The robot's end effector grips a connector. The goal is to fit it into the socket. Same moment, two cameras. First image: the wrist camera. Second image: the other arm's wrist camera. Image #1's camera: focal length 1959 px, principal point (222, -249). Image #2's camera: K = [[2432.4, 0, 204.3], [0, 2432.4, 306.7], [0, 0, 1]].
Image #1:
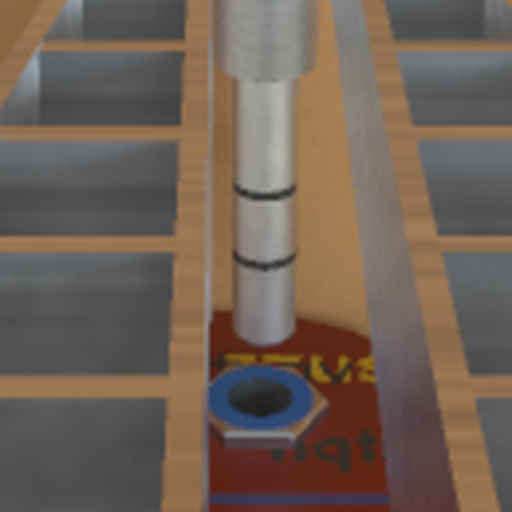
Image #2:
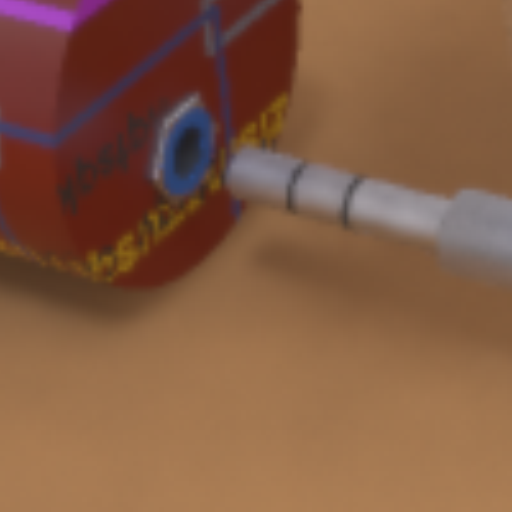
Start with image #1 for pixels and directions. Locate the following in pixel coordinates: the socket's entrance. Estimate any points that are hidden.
(260, 397)
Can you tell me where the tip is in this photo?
(263, 333)
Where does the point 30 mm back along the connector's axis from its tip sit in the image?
(265, 59)
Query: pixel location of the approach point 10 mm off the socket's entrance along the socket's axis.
(260, 310)
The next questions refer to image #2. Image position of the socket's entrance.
(188, 152)
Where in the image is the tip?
(235, 170)
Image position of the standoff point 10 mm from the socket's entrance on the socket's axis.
(258, 171)
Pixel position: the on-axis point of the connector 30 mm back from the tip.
(458, 231)
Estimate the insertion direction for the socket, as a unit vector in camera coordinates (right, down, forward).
[-0.83, -0.26, 0.50]
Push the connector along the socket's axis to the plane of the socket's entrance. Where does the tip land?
(186, 157)
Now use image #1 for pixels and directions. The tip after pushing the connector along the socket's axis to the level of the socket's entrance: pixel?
(263, 394)
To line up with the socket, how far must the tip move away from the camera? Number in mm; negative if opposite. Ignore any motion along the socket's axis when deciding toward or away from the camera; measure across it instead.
-1
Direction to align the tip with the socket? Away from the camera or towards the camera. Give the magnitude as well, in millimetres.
towards, 1 mm
